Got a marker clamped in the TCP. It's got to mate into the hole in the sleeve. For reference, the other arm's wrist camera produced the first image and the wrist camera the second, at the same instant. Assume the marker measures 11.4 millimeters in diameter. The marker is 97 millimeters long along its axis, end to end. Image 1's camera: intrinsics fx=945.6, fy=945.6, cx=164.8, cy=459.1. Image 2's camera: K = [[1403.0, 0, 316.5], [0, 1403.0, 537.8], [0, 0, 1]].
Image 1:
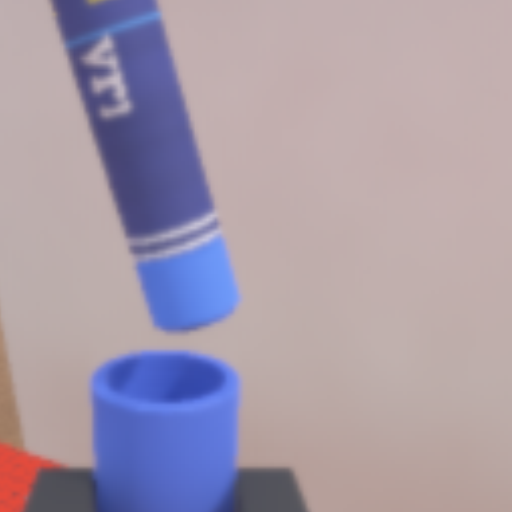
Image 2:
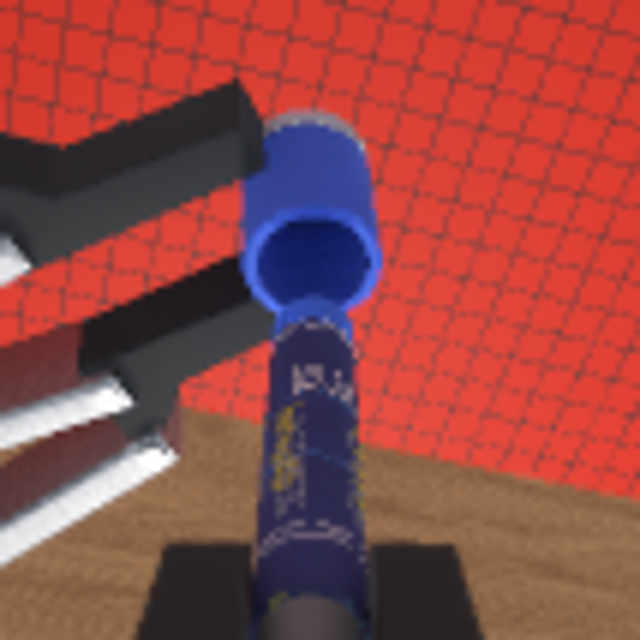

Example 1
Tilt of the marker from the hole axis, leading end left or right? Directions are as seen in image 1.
Right
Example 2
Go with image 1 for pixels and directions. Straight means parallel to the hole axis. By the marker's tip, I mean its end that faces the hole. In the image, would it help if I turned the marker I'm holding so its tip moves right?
No
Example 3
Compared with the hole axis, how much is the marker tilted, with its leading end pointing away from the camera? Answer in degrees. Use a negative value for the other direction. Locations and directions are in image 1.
-4.3
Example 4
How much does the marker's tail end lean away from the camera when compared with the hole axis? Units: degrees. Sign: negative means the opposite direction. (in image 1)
4.3
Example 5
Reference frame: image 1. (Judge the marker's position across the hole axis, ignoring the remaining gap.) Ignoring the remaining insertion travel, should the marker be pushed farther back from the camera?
Yes.
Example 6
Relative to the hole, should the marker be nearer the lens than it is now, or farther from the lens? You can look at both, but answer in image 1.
Farther
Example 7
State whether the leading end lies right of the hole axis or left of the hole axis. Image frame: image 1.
Right
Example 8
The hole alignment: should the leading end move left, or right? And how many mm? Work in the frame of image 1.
4.3 mm left
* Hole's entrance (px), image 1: (165, 377)
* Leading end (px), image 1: (198, 318)
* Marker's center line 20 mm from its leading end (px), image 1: (151, 161)
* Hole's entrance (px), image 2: (313, 265)
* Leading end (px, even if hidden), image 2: (313, 332)
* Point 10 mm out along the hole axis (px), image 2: (316, 308)
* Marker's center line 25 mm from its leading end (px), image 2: (312, 403)
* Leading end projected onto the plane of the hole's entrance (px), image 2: (310, 293)
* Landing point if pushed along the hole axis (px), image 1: (197, 384)
